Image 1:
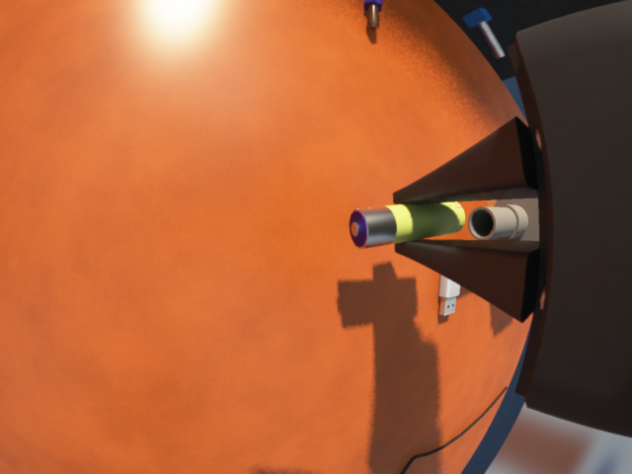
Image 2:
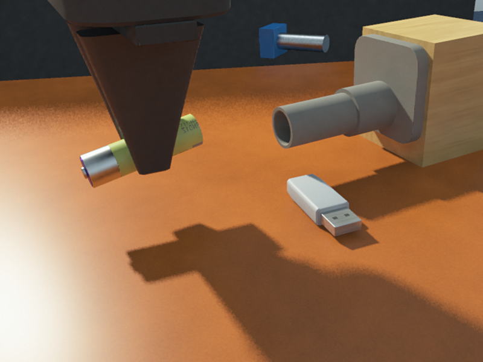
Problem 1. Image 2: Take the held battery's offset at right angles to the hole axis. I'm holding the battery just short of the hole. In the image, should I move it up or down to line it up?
down
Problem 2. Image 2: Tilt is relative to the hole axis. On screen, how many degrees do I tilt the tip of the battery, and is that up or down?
8°, down
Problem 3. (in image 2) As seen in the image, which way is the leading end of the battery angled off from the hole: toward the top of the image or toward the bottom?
top
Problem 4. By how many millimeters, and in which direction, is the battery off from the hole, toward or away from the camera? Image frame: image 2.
1.4 mm away from the camera
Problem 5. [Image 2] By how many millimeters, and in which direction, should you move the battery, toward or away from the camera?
1.4 mm toward the camera
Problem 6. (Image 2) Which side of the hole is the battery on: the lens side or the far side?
the far side
